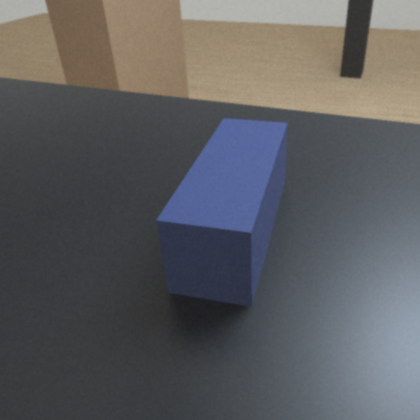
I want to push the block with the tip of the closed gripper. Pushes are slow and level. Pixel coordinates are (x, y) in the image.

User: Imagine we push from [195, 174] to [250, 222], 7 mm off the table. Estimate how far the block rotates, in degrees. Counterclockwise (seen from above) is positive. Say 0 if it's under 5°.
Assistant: -40
